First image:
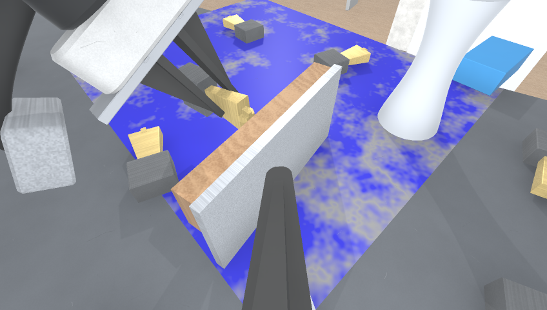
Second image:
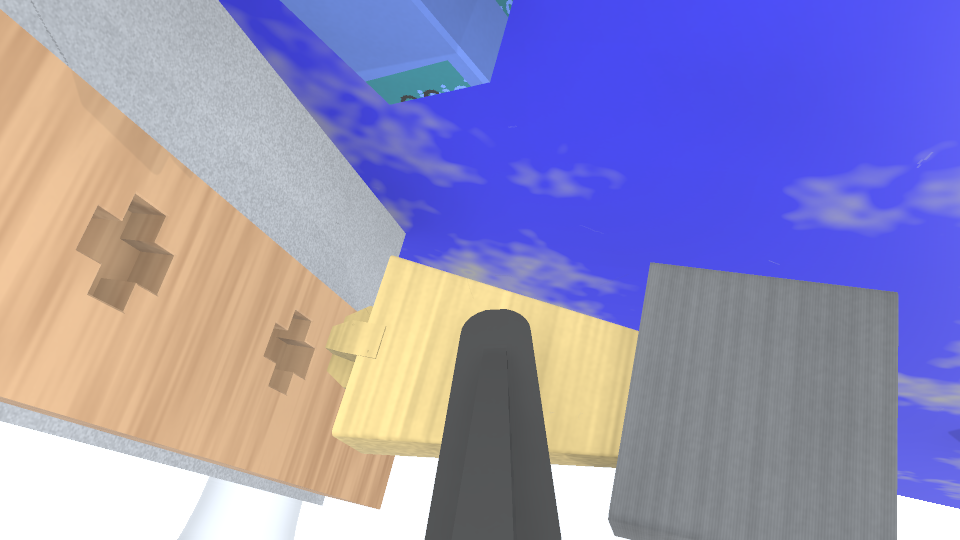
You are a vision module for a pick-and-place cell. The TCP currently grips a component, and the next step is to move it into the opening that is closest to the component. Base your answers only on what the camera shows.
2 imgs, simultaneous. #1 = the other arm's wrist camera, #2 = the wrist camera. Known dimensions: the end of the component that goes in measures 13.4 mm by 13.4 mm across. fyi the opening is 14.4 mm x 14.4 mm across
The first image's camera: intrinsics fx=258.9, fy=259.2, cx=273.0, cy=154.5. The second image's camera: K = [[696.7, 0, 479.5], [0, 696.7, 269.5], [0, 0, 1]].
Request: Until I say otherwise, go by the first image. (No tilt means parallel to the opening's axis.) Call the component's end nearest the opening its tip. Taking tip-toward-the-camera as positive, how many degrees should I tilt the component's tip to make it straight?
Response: -2 degrees

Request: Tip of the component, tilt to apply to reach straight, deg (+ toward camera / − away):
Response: -2°

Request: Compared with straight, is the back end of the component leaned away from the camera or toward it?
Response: Away from the camera

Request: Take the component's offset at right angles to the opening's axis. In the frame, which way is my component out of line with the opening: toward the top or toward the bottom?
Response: bottom

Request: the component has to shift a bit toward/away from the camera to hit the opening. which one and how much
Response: away, 8.8 mm

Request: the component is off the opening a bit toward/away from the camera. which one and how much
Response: toward, 8.8 mm

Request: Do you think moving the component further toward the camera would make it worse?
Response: Yes

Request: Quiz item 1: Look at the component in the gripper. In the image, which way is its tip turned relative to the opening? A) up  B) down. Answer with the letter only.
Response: B

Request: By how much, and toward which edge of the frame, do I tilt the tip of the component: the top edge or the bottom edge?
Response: 3° toward the top edge
